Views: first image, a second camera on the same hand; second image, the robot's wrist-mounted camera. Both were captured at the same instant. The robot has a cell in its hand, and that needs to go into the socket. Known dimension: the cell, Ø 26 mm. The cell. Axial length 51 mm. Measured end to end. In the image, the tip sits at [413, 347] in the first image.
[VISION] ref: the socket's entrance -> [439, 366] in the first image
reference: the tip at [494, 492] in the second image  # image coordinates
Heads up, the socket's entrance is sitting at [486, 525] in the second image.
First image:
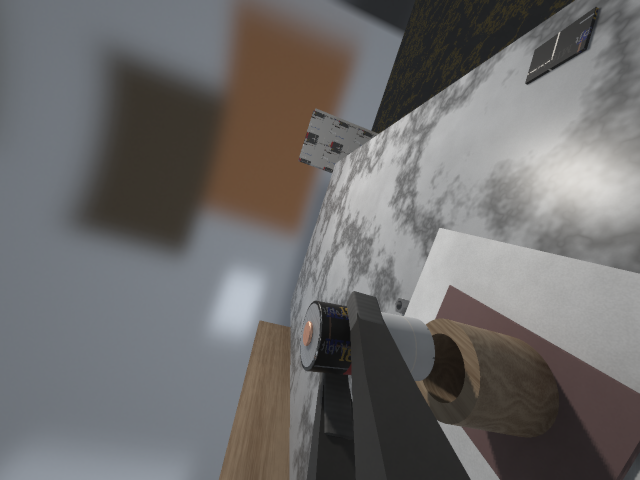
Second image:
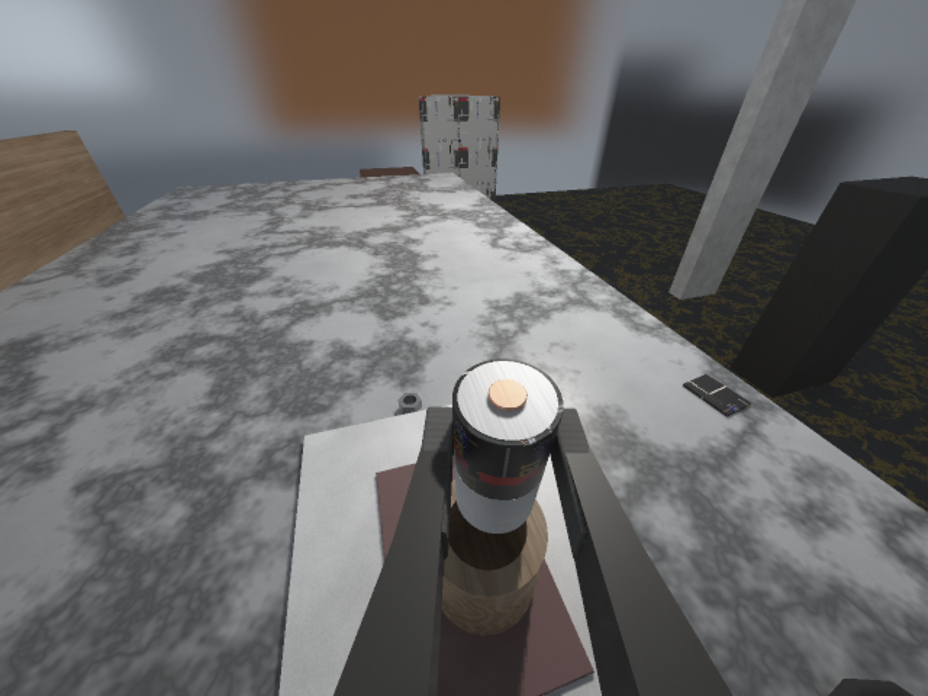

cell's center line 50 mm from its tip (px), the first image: [309, 333]
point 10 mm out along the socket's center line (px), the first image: [420, 361]
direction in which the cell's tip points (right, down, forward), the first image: [0.93, 0.24, 0.27]
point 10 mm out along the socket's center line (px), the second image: [487, 510]
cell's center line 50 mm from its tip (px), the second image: [507, 396]
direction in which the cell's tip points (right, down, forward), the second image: [-0.01, 0.73, 0.68]
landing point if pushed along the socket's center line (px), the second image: [492, 512]
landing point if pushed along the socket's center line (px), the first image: [437, 353]
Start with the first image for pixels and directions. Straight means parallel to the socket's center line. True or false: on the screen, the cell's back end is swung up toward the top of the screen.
False
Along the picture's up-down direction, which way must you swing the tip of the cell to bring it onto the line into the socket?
Downward
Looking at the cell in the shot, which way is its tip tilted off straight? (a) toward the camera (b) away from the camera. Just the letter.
b
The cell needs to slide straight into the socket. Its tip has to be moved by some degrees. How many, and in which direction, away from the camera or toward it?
4 degrees, toward the camera.
